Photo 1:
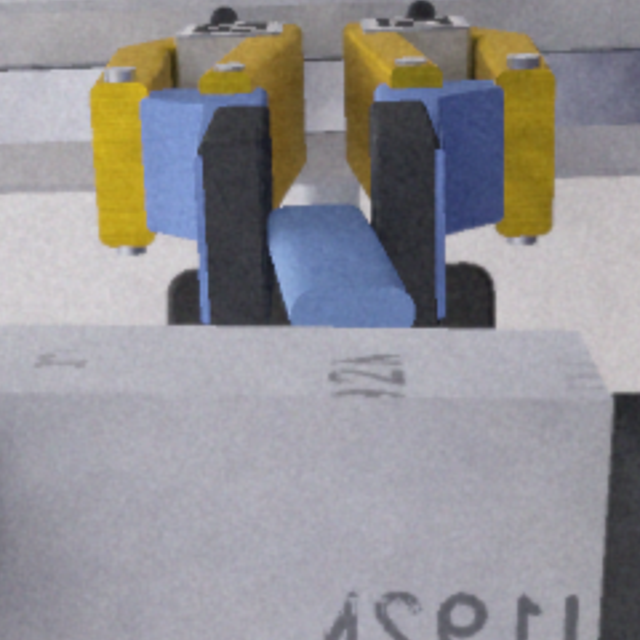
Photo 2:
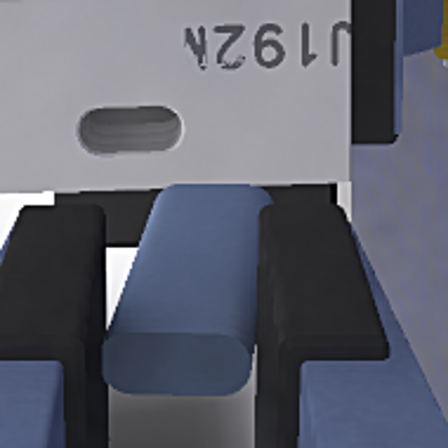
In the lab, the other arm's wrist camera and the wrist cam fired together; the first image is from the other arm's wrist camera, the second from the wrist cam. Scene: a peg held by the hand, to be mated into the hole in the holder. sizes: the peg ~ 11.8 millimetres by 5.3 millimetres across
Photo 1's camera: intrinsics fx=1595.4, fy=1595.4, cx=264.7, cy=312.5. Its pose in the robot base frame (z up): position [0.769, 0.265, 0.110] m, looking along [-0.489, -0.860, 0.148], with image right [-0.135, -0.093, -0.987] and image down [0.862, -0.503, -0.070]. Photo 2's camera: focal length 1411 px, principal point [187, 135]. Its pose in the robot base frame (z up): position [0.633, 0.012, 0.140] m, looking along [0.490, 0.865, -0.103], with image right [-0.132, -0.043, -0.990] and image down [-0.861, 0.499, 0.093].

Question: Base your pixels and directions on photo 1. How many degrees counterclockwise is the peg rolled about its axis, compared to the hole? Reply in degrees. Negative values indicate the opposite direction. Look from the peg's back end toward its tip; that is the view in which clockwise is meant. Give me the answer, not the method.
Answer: -0.2
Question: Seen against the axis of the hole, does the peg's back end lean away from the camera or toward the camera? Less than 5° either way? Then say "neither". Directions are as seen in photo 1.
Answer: neither
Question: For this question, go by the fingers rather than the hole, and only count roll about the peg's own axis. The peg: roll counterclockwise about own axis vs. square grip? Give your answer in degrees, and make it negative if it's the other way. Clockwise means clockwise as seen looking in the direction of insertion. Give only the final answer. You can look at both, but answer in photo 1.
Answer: 2.0
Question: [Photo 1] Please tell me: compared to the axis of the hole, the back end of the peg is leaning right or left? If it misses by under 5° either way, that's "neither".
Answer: Left
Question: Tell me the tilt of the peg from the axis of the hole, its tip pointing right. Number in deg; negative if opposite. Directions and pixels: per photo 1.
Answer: 6.4
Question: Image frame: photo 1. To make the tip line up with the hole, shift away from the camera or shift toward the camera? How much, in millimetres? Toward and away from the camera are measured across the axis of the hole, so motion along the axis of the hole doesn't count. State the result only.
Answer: 0.8 mm away
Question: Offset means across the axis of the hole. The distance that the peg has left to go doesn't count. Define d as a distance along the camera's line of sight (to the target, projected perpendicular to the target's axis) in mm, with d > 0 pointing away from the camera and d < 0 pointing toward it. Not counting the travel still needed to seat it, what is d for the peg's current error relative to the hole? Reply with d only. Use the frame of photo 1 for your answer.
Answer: -0.8
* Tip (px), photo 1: [352, 314]
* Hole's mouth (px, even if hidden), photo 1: [239, 416]
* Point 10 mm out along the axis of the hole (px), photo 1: [245, 375]
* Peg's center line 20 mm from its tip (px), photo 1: [329, 258]
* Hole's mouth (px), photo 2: [130, 130]
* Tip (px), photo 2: [214, 209]
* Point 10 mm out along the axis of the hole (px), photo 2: [127, 156]
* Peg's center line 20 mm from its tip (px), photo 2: [192, 292]
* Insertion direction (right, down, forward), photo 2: [0.00, -0.29, 0.96]
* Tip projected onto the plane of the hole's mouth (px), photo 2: [209, 131]
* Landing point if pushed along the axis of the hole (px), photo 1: [357, 412]
